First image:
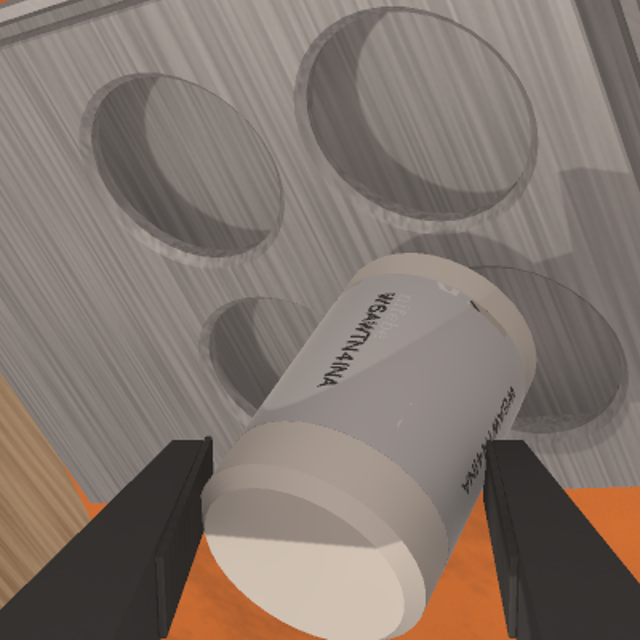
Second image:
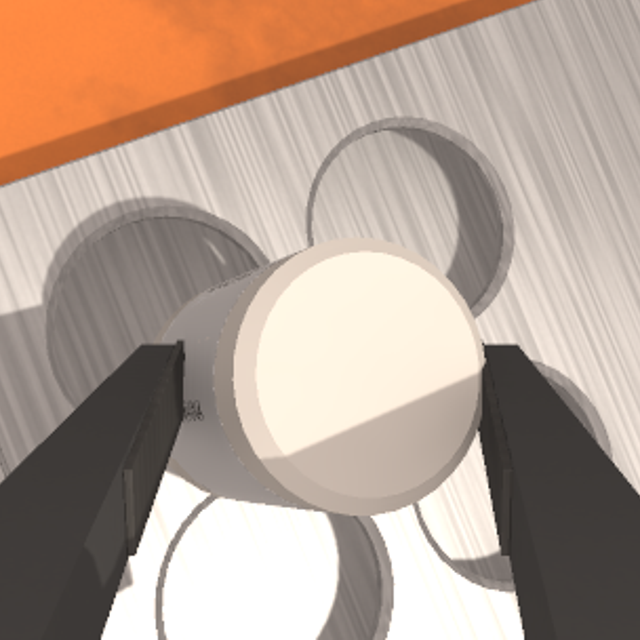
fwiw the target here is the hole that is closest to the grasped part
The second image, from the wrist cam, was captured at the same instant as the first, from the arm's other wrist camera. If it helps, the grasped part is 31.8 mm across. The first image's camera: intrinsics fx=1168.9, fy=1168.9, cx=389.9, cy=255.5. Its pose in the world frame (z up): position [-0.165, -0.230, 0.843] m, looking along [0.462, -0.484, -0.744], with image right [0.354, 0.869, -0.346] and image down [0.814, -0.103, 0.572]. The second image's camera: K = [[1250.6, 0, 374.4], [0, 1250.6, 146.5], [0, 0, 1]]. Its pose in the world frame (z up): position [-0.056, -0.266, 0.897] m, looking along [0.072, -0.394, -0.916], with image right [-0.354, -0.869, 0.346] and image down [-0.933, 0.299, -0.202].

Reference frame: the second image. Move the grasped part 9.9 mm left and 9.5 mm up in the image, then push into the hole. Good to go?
No. Swing the grasped part's back end 3.0 deg left, pivoting on its leading end. Then make that move, and slide it straight in.
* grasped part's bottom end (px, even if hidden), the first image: (441, 329)
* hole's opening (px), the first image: (512, 360)
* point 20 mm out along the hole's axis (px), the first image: (476, 445)
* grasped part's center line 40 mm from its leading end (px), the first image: (330, 520)
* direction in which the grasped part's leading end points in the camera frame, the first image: [0.39, -0.57, 0.72]
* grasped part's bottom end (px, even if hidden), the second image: (245, 389)
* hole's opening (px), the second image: (171, 326)
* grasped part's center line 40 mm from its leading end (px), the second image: (345, 375)
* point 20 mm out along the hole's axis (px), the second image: (199, 316)
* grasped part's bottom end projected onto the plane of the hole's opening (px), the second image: (233, 390)
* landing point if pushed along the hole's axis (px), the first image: (456, 301)
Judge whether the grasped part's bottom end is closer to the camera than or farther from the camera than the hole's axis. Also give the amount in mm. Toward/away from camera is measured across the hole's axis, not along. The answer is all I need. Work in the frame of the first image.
closer, 6.5 mm
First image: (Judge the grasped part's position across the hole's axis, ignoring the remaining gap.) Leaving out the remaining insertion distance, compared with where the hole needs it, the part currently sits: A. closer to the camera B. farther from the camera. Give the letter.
A
